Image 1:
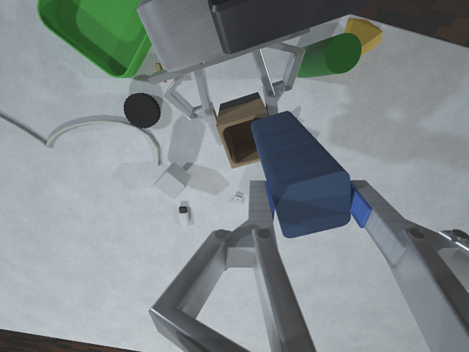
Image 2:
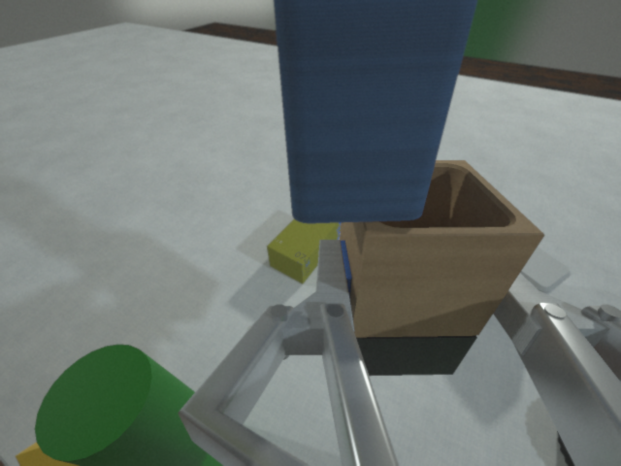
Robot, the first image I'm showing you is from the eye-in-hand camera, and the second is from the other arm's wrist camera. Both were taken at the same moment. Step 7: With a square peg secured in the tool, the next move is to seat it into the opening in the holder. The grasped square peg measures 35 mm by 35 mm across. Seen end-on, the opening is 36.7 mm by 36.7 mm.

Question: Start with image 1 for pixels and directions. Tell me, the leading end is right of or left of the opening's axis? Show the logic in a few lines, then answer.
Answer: Leading end at [274, 135], opening at [248, 142]
Gap along the axis ≈ 0.7 mm
Pushed straight in, it lands at [274, 134]
Its miss has a component of 27.2 px right
Scale that way ≈ 1.16 px/mm
Offset = 27.2 / 1.16 = 23.4 mm
Final answer: right
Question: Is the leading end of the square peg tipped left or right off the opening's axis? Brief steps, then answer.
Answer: Leading end at [274, 135]
50 mm back along its center line: [289, 162]
If it were straight, that would be at [286, 163]
The difference has a component of 2.5 px right
At about 1.54 px/mm, that's 2.5 / 1.54 = 1.6 mm
Its tail end leans asin(1.6 / 50) = 2° that way, so its leading end points left
Final answer: left
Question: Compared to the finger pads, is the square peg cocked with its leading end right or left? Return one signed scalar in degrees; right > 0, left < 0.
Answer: -3
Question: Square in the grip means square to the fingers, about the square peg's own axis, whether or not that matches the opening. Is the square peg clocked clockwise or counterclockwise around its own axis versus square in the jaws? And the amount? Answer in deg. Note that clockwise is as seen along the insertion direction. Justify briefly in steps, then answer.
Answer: Across its leading end, its midline runs from [254, 140] to [294, 129]
Square in the fingers, that would run from [254, 135] to [294, 134]
So it's rolled about 17° counterclockwise
Final answer: counterclockwise, 17 deg
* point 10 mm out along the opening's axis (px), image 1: [248, 147]
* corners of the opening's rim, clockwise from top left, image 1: [221, 129], [263, 116], [272, 154], [234, 164]
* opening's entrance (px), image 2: [426, 189]
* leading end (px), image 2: [350, 188]
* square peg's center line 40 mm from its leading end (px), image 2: [361, 25]
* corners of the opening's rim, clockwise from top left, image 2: [358, 164], [459, 164], [521, 224], [379, 225]
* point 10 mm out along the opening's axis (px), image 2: [435, 159]
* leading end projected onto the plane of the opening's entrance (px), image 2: [350, 190]
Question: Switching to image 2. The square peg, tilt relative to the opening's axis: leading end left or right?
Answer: right
